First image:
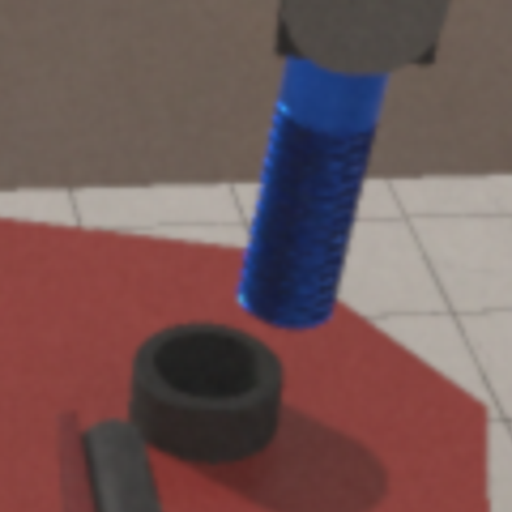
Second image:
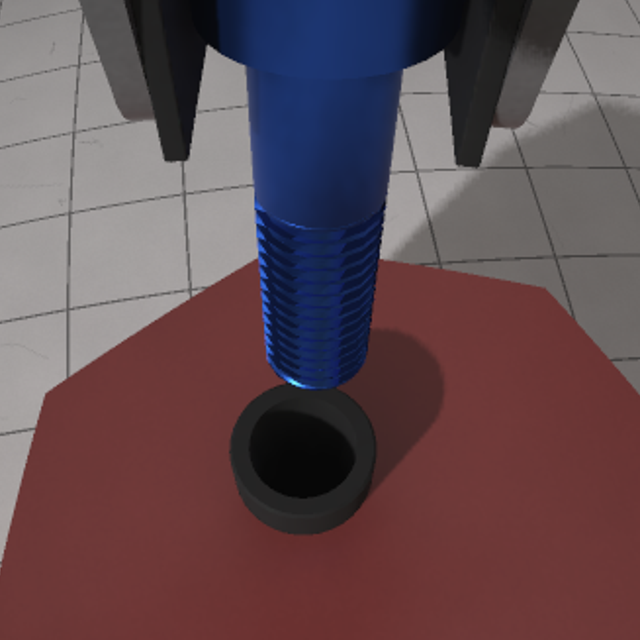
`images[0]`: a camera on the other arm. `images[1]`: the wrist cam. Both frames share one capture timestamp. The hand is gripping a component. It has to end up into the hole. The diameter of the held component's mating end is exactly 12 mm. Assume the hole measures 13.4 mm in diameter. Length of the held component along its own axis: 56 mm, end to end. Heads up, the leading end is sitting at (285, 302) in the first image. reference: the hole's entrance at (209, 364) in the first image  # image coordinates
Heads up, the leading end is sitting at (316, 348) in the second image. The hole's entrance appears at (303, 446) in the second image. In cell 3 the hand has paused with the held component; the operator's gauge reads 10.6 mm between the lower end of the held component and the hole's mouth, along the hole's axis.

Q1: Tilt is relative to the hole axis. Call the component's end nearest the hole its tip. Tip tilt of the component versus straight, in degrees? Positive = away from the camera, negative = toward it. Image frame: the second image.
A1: -4°

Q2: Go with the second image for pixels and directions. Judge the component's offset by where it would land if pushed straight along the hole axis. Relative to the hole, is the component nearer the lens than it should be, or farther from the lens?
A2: Farther

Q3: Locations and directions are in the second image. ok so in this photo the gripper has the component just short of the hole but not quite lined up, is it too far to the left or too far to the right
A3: too far to the right

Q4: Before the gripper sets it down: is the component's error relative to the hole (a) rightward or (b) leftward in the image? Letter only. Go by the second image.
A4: a
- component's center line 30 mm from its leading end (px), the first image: (333, 84)
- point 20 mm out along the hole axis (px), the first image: (224, 226)
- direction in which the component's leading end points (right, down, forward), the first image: [-0.15, 0.85, 0.51]
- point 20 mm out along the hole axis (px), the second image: (301, 373)
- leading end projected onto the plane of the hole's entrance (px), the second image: (316, 388)
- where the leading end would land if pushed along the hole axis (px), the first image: (275, 375)
